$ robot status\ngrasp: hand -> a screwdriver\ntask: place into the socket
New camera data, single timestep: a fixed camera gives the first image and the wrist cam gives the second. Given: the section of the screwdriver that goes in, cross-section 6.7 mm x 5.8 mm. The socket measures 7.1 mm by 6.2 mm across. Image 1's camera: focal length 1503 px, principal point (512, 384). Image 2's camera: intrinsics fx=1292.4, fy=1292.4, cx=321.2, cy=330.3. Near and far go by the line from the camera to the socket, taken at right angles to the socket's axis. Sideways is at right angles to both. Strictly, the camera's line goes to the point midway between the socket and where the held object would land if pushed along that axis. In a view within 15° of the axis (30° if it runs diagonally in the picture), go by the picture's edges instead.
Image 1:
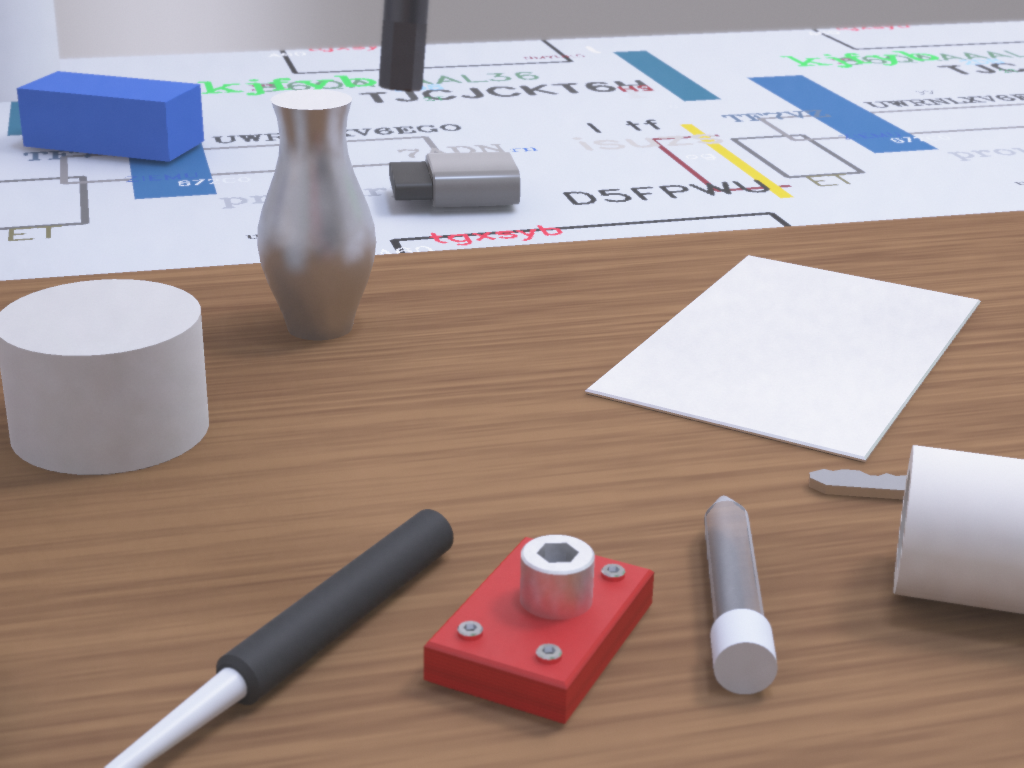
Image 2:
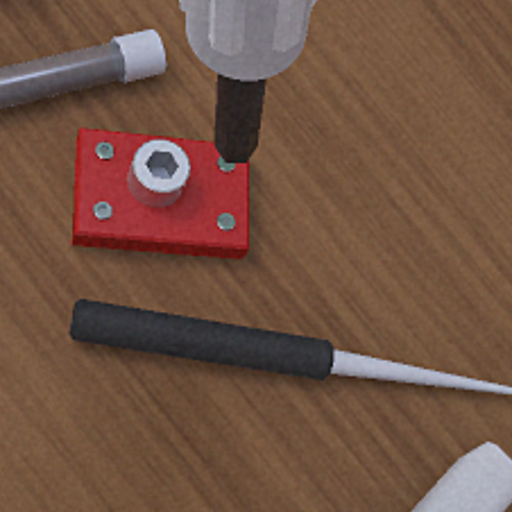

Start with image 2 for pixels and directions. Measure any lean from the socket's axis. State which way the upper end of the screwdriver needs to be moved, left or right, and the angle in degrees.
Right, 9 degrees
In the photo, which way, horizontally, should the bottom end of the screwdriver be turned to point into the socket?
Left
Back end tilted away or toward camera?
toward
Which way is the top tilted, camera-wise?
Toward the camera.
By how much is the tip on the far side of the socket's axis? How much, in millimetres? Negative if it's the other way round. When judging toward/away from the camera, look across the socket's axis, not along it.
-26.8
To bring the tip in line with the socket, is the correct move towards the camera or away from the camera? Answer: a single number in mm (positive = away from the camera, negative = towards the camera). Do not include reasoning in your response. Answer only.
26.8
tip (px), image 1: (400, 89)
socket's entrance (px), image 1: (557, 552)
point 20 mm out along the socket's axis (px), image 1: (561, 444)
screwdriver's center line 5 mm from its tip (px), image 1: (402, 55)
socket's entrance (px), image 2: (162, 164)
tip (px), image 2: (235, 146)
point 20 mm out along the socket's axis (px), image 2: (179, 124)
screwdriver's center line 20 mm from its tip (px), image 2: (241, 85)
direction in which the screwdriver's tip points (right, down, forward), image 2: [-0.10, 0.28, 0.95]
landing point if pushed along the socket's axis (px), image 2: (157, 294)
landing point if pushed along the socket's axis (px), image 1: (405, 511)
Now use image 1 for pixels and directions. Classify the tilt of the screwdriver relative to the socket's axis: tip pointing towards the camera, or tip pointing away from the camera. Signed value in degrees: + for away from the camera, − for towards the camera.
-10
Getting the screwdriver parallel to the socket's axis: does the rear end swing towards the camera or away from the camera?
towards
